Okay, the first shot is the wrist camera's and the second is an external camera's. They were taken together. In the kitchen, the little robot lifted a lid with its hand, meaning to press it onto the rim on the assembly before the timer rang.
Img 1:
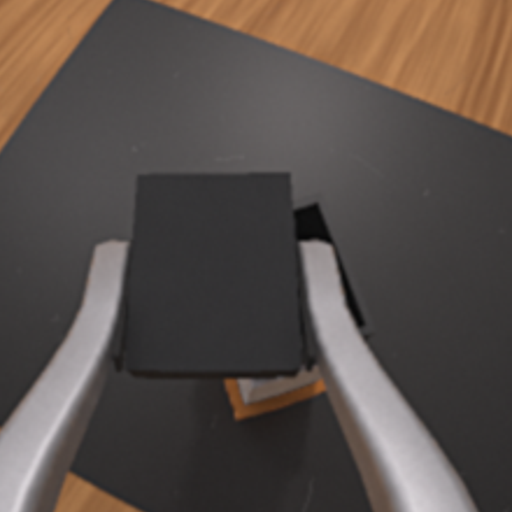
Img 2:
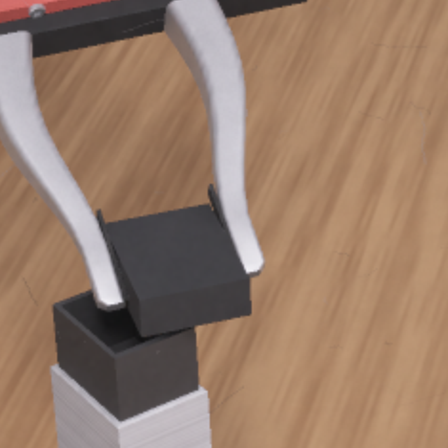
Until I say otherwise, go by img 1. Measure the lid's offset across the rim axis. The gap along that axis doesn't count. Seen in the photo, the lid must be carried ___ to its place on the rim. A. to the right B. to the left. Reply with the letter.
A
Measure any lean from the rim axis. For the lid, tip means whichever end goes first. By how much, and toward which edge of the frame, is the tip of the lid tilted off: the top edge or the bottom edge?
2° toward the bottom edge
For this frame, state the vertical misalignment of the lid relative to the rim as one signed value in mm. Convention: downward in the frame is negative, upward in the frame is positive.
-2.2 mm
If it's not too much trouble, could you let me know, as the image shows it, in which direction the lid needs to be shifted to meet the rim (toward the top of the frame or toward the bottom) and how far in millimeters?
Toward the top of the frame, 2.2 mm
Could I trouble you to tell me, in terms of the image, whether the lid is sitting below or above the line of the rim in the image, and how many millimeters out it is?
Below, 2.2 mm
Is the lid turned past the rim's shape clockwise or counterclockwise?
clockwise
